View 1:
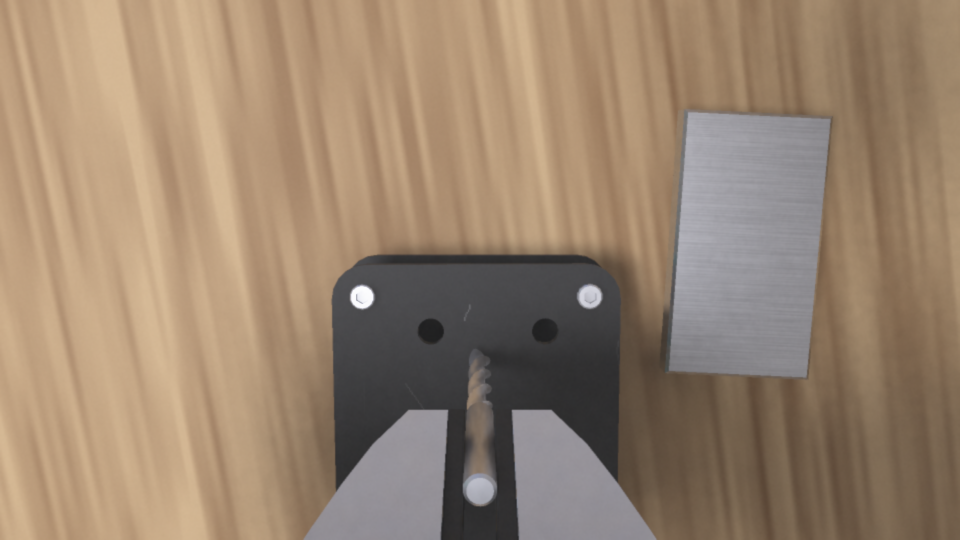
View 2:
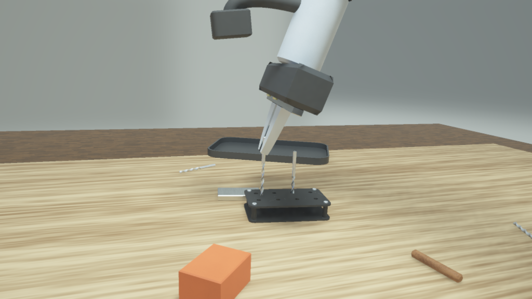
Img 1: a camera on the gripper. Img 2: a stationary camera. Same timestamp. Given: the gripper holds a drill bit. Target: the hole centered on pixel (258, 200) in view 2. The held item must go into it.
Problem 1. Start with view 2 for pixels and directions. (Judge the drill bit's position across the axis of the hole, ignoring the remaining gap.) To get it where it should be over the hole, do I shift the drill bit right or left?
left

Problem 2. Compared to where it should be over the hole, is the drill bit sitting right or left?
right
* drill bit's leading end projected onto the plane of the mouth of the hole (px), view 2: (261, 197)
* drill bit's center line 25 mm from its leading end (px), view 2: (262, 171)
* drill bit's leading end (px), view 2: (261, 195)

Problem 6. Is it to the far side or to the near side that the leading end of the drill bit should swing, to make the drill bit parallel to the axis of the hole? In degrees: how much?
0°

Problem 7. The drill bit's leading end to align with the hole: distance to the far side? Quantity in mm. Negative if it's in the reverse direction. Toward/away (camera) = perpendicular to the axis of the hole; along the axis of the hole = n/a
-9.2

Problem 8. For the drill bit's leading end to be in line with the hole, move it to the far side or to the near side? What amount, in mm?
9.2 mm to the near side
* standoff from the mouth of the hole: 2.2 mm
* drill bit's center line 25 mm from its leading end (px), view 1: (479, 396)
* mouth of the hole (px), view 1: (430, 331)
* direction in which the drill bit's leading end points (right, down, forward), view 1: [0.00, -0.13, 0.99]

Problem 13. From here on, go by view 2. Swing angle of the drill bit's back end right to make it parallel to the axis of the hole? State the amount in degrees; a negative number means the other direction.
-1
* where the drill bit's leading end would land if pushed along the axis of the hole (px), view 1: (479, 354)
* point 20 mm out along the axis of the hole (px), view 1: (423, 355)
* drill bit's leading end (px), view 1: (479, 357)
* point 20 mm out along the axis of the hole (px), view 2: (259, 181)

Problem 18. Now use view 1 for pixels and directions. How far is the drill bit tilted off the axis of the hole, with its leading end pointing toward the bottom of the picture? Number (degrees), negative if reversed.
-1

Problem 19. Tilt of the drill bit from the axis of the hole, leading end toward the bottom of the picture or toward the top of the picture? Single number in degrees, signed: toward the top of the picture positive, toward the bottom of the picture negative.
1
